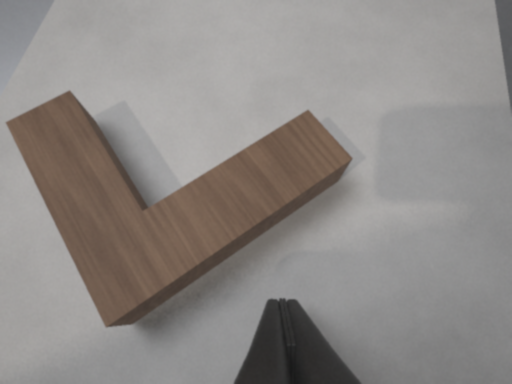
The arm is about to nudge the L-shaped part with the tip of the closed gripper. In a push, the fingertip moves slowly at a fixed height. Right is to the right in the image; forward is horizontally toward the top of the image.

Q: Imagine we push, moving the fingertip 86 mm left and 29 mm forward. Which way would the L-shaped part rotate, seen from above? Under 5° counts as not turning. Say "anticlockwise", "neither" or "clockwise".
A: clockwise

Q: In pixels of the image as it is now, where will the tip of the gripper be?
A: [74, 245]

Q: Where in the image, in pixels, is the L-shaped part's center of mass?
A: [168, 198]

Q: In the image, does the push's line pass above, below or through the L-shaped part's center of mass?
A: Below it

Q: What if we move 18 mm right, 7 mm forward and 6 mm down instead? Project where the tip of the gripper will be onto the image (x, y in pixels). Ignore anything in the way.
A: [323, 299]

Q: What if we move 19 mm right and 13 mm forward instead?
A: [327, 283]
